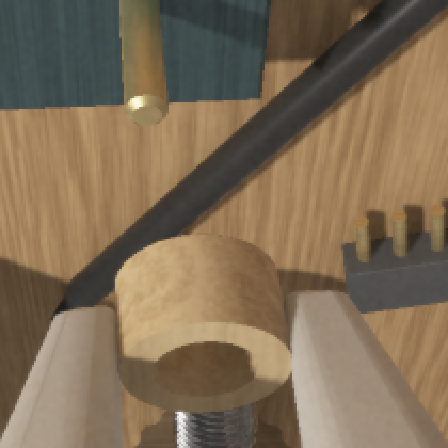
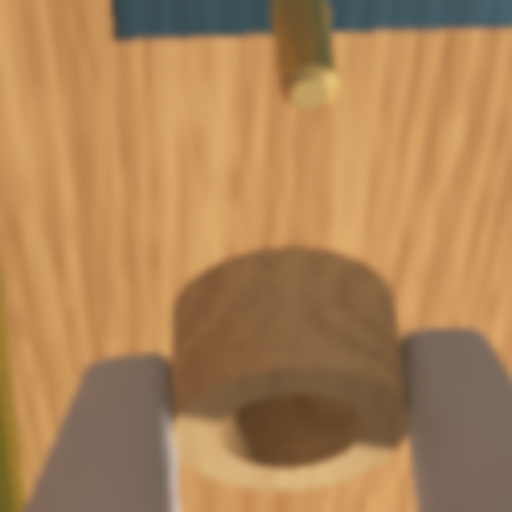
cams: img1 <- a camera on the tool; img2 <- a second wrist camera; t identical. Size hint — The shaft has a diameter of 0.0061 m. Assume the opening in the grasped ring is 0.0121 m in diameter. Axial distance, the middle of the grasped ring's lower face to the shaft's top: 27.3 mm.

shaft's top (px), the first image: (146, 115)
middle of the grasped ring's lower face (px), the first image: (195, 282)
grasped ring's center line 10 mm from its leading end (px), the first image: (203, 353)
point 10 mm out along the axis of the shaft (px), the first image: (150, 170)
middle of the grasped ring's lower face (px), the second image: (283, 313)
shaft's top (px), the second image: (310, 94)
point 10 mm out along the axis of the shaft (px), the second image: (318, 170)
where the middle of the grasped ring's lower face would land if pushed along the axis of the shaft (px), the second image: (264, 88)
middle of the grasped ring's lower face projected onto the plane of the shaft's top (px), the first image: (180, 119)
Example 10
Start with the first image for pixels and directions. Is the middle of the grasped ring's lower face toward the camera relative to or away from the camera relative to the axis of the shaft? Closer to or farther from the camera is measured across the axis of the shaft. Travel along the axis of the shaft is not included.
away
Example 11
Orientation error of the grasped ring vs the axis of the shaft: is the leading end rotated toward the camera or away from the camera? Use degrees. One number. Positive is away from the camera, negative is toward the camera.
0
